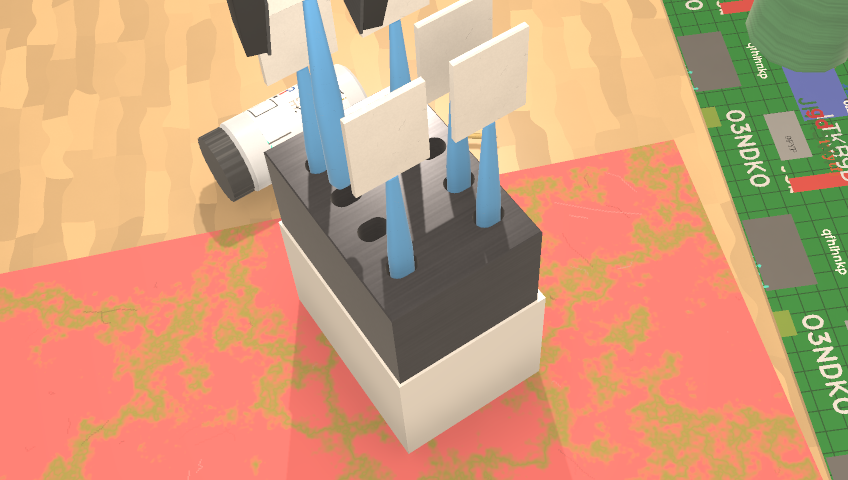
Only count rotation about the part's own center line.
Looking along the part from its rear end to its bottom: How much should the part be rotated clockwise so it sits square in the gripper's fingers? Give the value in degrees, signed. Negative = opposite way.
10.9
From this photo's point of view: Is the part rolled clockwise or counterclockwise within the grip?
Counterclockwise
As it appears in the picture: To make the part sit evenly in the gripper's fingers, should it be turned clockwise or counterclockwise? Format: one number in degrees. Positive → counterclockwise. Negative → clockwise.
-10.9
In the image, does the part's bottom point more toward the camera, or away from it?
Away
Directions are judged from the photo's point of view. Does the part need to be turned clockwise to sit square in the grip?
Yes
